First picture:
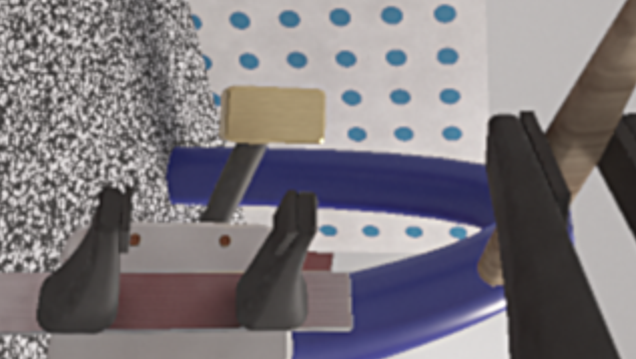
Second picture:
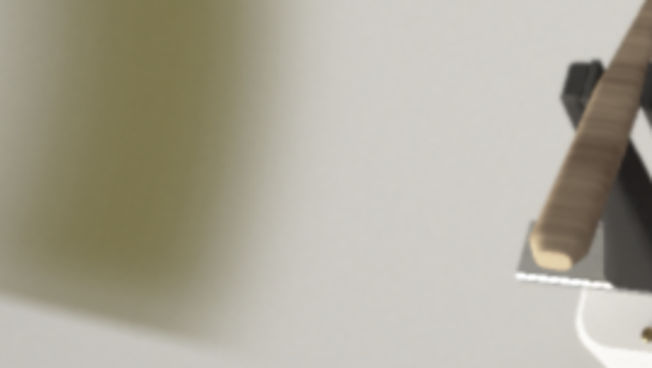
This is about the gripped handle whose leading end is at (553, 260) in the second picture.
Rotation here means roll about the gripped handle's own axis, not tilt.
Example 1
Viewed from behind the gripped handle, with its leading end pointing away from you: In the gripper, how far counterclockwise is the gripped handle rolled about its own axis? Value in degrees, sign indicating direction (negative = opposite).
7.3
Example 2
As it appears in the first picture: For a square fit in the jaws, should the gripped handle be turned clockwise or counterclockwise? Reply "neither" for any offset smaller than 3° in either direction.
clockwise
